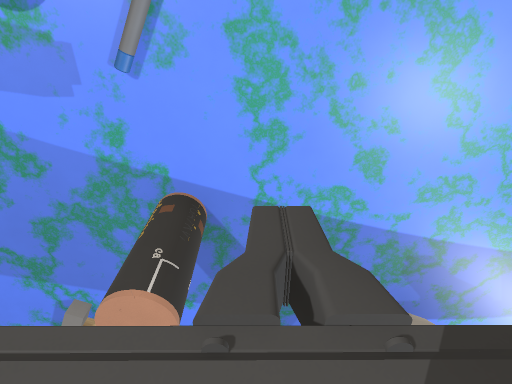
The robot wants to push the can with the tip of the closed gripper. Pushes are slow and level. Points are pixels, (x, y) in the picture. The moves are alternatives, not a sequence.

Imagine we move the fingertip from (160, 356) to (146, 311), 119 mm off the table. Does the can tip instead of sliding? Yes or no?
Yes

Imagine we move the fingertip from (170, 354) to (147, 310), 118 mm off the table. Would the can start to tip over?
Yes
